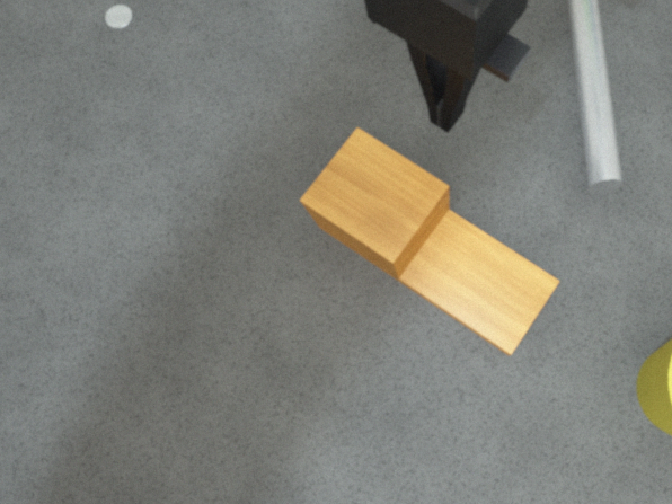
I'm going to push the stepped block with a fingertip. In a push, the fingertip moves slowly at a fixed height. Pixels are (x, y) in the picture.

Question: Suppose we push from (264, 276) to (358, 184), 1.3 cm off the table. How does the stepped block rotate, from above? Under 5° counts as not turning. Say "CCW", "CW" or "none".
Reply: CW
